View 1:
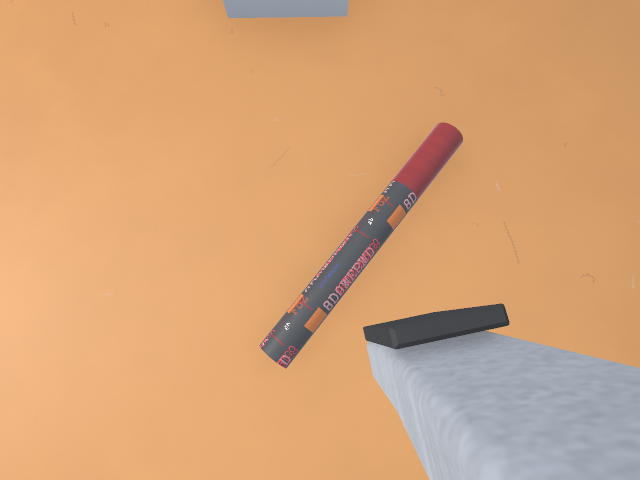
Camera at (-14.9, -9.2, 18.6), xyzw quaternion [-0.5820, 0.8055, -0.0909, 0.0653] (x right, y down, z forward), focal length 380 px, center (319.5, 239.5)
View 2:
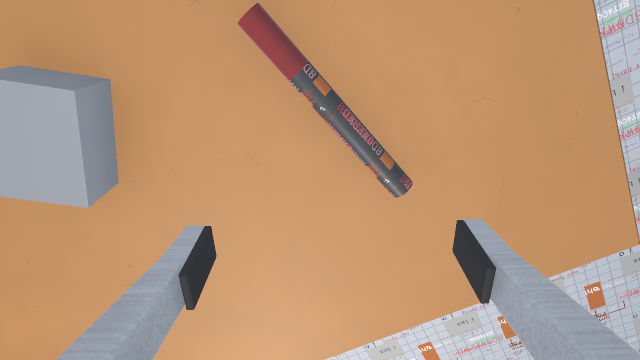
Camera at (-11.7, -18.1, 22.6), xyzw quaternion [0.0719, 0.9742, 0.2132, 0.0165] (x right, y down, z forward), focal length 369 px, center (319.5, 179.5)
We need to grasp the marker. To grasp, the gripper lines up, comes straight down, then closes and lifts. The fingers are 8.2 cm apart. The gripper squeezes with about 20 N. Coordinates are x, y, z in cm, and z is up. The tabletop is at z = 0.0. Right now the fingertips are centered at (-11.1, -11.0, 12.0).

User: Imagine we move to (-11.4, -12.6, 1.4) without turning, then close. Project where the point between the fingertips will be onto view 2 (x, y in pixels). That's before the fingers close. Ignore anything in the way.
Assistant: (330, 114)

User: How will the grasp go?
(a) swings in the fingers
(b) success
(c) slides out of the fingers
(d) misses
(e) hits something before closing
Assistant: c

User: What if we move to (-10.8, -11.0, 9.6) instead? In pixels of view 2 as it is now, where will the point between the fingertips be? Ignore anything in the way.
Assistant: (325, 205)

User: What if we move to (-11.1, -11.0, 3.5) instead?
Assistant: (328, 152)

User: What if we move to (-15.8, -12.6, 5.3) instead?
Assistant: (421, 121)

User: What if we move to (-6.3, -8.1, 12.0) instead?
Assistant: (221, 317)

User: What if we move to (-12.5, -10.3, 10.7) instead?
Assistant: (372, 230)

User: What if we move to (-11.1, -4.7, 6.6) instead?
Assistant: (345, 280)

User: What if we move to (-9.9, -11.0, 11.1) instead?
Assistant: (299, 229)

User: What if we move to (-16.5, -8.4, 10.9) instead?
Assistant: (478, 261)
